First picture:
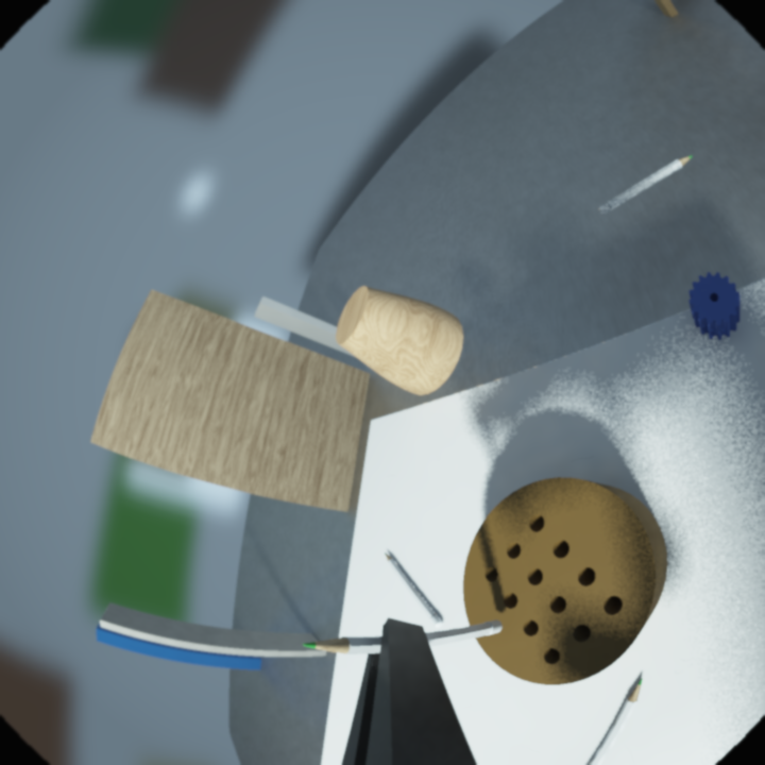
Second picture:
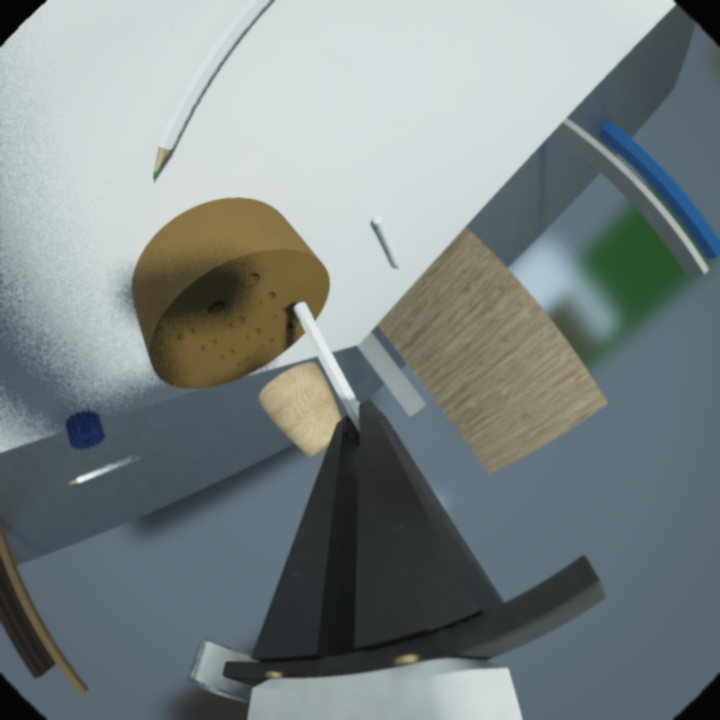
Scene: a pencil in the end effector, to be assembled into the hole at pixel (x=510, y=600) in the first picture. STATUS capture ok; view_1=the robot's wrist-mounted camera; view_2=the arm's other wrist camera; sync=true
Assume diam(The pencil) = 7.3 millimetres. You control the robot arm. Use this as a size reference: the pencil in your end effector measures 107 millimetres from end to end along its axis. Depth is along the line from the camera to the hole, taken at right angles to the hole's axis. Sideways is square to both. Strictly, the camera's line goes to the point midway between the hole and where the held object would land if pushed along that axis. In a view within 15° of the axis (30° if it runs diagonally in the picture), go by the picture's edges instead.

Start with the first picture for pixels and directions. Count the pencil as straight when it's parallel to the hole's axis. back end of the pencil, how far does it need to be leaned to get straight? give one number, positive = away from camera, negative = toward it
+6°
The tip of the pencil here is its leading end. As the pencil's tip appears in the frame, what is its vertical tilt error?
Tip tilted down
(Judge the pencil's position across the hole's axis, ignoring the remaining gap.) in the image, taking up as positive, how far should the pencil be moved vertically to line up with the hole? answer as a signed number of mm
+11.5 mm
